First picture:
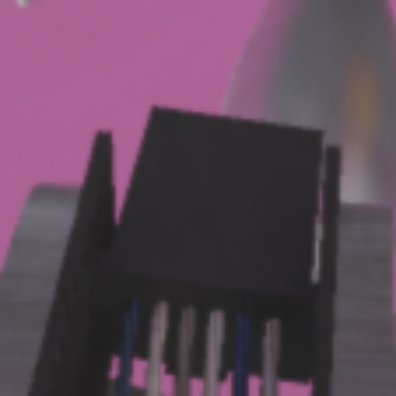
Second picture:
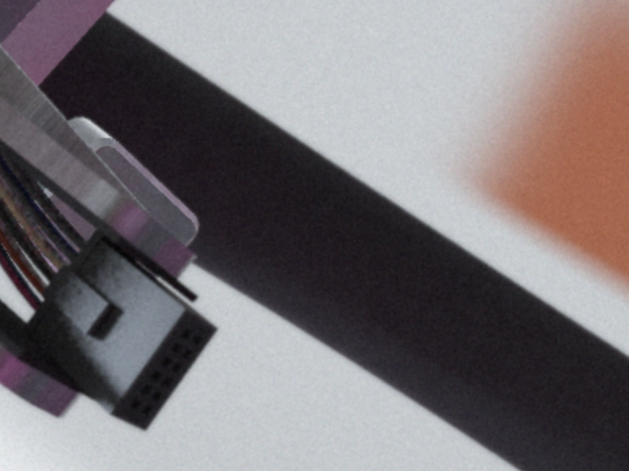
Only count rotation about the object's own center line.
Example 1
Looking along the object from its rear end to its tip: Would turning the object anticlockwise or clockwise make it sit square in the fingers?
Anticlockwise

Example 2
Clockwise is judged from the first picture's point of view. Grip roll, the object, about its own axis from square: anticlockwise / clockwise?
Clockwise
